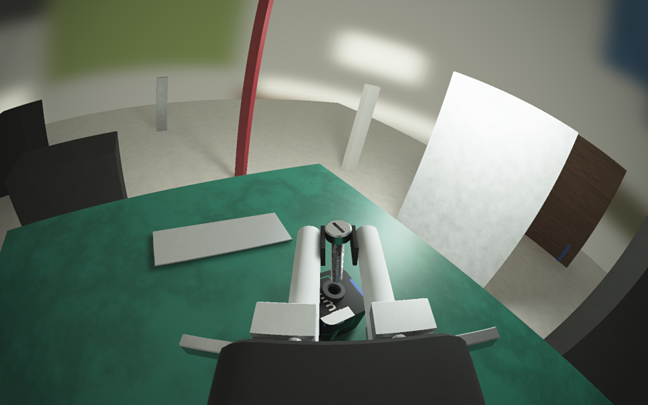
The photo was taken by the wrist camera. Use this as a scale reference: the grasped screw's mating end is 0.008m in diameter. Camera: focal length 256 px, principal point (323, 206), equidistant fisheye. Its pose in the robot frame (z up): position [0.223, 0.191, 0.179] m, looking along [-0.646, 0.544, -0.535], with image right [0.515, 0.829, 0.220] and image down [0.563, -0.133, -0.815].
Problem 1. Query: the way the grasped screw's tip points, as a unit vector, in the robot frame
[0.11, 0.20, -0.97]
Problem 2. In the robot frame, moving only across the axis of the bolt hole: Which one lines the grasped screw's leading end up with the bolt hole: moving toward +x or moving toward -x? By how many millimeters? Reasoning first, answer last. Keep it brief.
Move to the right ≈ 0.9 mm, along [0.77, 0.63, 0.00]
Move further from the camera ≈ 5.2 mm, along [-0.63, 0.77, 0.00]
x: 0.9 × 0.77 + 5.2 × -0.63 = -2.6 mm
=> -x, 2.6 mm
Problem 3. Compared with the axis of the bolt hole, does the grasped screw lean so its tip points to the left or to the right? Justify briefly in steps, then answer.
Tip at (336, 279)
30 mm back along its center line: (337, 247)
If it were straight, that would be at (349, 247)
The difference has a component of 10.7 px to the left
At about 1.66 px/mm, that's 10.7 / 1.66 = 6.4 mm
Its tail end leans asin(6.4 / 30) = 12° that way, so its tip points to the right
=> Right
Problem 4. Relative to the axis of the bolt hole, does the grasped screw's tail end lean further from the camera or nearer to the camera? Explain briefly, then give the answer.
Tip at (336, 279)
30 mm back along its center line: (337, 247)
If it were straight, that would be at (349, 247)
The difference has a component of 2.8 px nearer to the camera
At about 1.07 px/mm, that's 2.8 / 1.07 = 2.6 mm
Its tail end leans asin(2.6 / 30) = 5° that way, so its tip points further from the camera
=> Nearer
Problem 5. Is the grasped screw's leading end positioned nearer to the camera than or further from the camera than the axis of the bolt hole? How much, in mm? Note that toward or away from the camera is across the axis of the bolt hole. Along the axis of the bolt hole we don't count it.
Nearer, 5.2 mm
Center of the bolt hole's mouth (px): (334, 289)
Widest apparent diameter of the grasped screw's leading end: 11 px
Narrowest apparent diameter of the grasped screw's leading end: 9 px
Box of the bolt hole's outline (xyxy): [328, 284, 339, 293]
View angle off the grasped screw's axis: 40°
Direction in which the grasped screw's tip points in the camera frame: [0.01, 0.83, 0.56]
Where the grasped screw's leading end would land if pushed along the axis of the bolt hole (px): (330, 293)
